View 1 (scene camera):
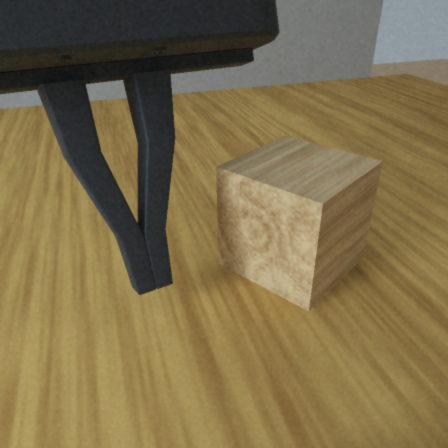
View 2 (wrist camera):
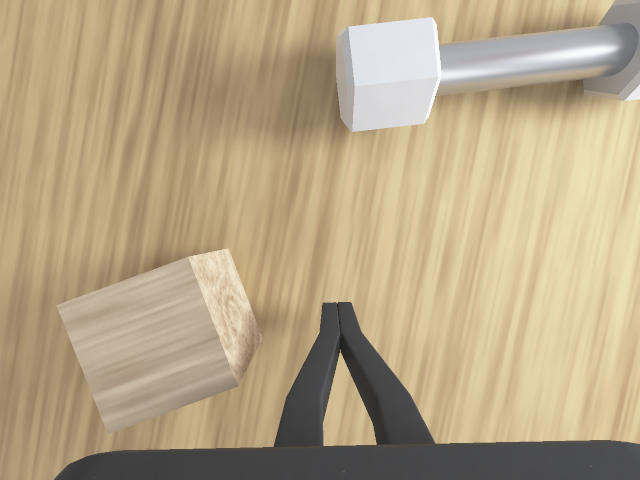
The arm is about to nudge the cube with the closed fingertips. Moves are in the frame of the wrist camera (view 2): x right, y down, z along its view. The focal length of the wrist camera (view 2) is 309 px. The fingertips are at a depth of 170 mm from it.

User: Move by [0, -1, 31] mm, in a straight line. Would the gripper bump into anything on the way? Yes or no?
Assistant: Yes

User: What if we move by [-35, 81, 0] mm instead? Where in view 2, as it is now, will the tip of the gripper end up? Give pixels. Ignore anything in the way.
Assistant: [272, 458]

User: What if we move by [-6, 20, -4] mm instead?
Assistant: [326, 351]

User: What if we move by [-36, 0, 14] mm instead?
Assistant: [274, 306]

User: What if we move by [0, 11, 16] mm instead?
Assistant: [335, 323]

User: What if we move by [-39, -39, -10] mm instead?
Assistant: [262, 241]
